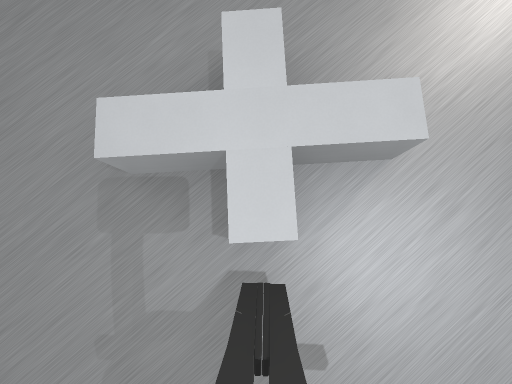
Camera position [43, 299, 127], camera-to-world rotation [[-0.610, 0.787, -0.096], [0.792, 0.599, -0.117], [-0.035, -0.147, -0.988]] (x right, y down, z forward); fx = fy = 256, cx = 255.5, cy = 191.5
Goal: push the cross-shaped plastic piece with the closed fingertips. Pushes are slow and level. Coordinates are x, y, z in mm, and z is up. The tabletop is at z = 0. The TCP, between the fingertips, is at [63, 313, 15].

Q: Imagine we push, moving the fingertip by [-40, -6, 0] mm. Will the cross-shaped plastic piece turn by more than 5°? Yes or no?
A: Yes
